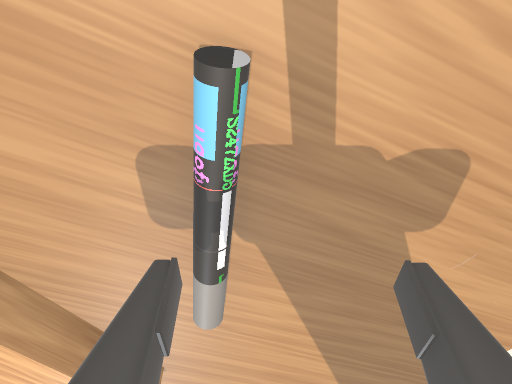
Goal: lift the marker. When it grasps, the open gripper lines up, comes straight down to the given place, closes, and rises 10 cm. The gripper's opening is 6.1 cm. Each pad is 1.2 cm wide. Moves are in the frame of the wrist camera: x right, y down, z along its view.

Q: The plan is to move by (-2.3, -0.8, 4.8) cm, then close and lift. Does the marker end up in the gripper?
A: Yes

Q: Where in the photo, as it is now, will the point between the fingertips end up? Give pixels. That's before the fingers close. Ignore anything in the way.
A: (223, 226)

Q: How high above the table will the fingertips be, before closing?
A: 0.7 cm
